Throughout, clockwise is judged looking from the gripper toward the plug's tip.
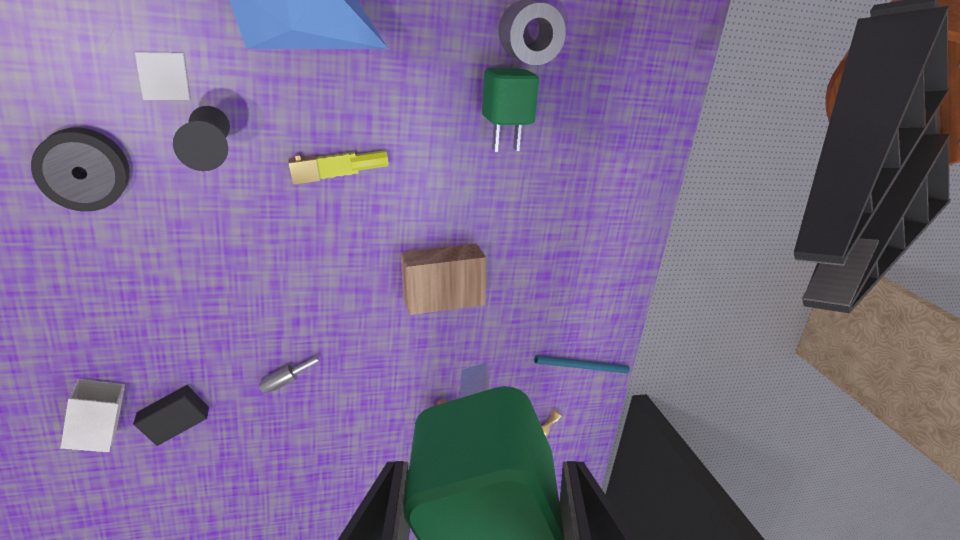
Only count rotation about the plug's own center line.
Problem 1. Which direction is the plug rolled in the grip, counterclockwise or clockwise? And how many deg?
21° counterclockwise
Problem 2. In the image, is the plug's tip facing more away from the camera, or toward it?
away
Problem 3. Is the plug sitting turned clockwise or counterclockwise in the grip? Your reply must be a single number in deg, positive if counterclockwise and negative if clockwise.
+21
